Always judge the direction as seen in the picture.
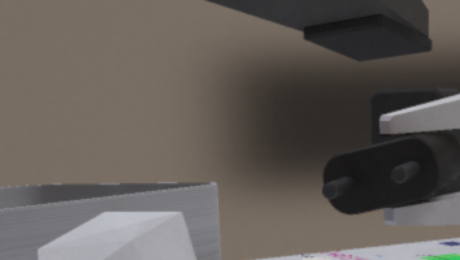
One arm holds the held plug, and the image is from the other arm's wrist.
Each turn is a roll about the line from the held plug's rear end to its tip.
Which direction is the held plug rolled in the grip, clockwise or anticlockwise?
Anticlockwise
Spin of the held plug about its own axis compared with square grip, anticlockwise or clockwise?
Anticlockwise
